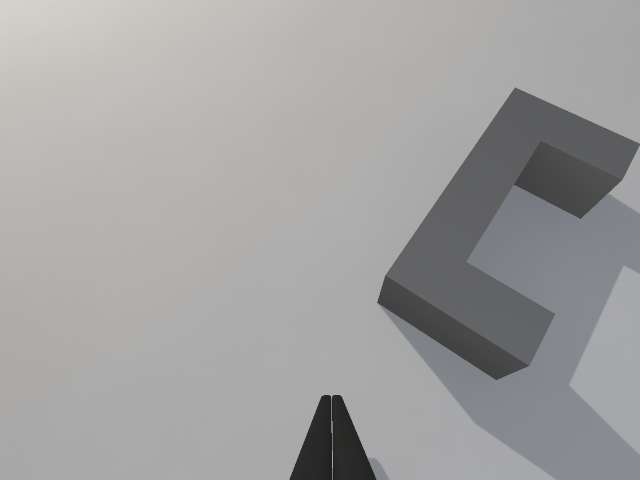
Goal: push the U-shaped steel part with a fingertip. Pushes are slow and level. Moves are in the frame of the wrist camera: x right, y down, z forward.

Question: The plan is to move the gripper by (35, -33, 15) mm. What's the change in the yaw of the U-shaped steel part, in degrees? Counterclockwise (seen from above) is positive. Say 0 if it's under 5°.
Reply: 0
